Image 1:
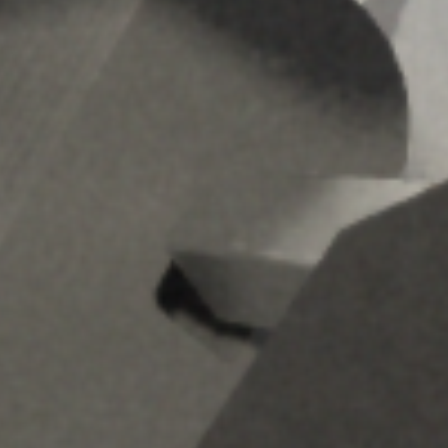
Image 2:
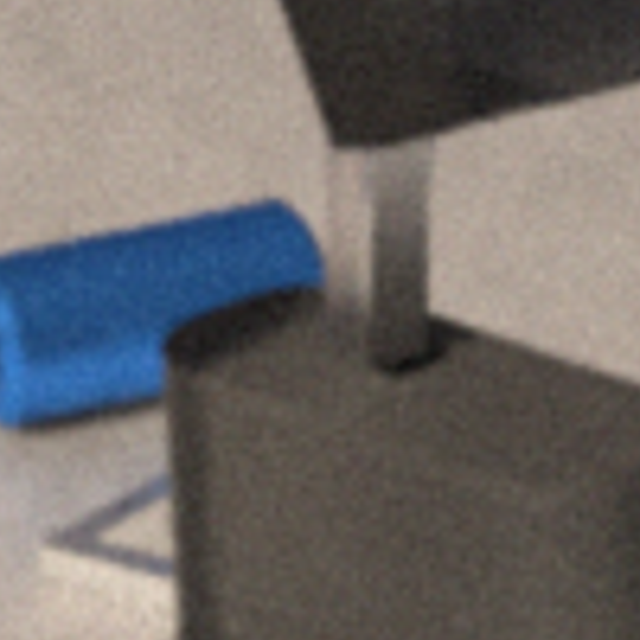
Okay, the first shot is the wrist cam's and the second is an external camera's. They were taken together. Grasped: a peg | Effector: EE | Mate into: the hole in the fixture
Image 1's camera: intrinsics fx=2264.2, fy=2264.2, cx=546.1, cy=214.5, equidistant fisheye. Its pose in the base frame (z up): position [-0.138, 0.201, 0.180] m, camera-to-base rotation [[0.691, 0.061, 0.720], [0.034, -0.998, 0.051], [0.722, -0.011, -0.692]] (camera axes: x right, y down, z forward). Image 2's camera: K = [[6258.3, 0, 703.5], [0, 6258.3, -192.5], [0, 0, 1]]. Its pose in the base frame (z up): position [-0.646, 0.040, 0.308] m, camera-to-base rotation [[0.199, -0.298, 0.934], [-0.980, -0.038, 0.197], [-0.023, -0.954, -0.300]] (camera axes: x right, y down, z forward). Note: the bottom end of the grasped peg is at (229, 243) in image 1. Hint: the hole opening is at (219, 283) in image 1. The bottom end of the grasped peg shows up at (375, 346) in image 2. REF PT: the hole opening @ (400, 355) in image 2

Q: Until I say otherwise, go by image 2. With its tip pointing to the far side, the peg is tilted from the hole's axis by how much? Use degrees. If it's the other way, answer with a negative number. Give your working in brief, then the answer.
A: Tip at (375, 346)
20 mm back along its center line: (378, 182)
If it were straight, that would be at (368, 174)
The difference has a component of 7.0 px to the near side
At about 3.29 px/mm, that's 7.0 / 3.29 = 2.1 mm
Its rear end leans asin(2.1 / 20) = 6° that way, so its tip points to the far side
Answer: 6
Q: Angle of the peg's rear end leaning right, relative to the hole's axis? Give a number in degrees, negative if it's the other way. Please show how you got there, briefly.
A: Tip at (375, 346)
20 mm back along its center line: (378, 182)
If it were straight, that would be at (368, 174)
The difference has a component of 9.8 px right
At about 9.29 px/mm, that's 9.8 / 9.29 = 1.1 mm
Its rear end leans asin(1.1 / 20) = 3° that way, so its tip points left
Answer: 3
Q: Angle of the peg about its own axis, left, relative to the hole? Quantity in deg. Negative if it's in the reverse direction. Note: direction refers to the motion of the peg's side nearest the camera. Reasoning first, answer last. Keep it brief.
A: Across its tip, its midline runs from (341, 356) to (408, 336)
Matched to the hole, that would run from (346, 359) to (403, 333)
So it's rolled about 13° left
Answer: 13
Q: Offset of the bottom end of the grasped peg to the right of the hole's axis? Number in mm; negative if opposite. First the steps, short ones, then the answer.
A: Tip at (375, 346), hole at (400, 355)
Gap along the axis ≈ 0.7 mm
Pushed straight in, it lands at (375, 352)
Its miss has a component of 25.4 px left
Scale that way ≈ 9.2 px/mm
Offset = 25.4 / 9.2 = 2.8 mm
Answer: -2.8
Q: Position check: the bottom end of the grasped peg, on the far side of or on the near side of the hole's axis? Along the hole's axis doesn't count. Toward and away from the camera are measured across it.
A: far side
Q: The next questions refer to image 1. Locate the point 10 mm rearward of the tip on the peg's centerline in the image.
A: (306, 254)
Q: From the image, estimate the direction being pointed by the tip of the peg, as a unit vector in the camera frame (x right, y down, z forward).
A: [-0.65, -0.06, 0.75]
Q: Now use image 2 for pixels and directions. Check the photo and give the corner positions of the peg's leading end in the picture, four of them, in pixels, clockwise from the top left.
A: (320, 339), (387, 320), (430, 353), (362, 372)
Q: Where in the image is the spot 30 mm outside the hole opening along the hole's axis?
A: (390, 95)
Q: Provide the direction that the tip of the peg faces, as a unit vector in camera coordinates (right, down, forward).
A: [-0.04, 0.92, 0.40]
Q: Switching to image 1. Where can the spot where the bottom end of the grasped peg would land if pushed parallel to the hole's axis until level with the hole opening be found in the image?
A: (223, 243)
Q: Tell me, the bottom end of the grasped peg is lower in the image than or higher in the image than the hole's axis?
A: higher
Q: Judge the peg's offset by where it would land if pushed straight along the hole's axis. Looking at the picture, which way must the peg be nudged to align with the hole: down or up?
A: Down
